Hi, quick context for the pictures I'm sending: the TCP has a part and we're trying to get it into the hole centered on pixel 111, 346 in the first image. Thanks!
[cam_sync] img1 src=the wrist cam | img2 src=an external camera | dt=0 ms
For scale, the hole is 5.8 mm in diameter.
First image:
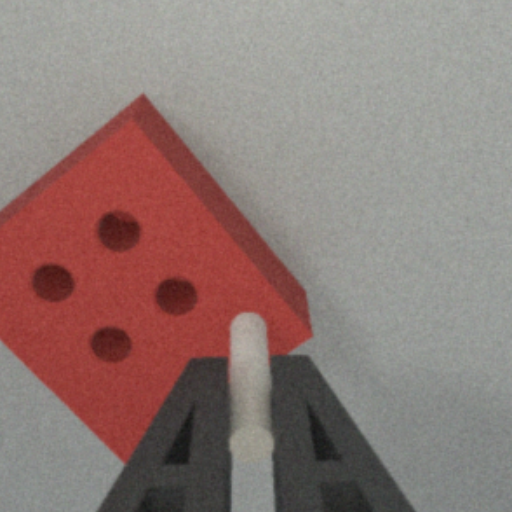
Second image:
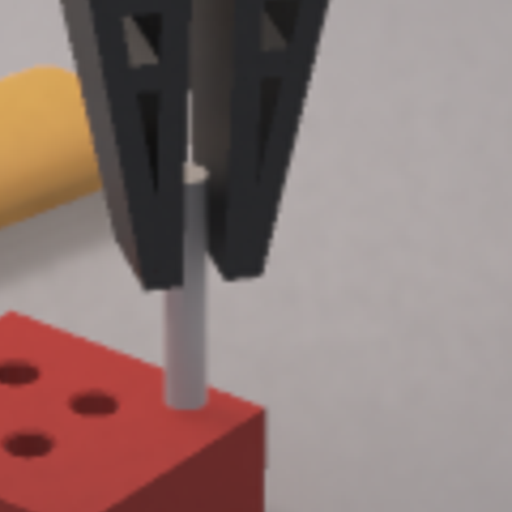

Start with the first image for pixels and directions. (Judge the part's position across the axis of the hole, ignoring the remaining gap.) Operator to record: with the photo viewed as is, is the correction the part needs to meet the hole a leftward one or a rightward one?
Leftward
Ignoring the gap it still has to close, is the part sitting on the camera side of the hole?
Yes
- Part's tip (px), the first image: (248, 328)
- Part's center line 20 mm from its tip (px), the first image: (250, 399)
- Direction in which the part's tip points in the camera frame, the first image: [-0.01, -0.45, 0.90]
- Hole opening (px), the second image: (29, 443)
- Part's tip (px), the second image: (185, 399)
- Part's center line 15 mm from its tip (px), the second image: (185, 288)
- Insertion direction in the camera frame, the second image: [0.00, 0.91, 0.42]
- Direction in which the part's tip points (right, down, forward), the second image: [0.00, 0.91, 0.42]
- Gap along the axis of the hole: 1.3 mm
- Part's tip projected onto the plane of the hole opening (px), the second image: (185, 409)
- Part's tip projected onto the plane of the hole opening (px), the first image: (248, 324)
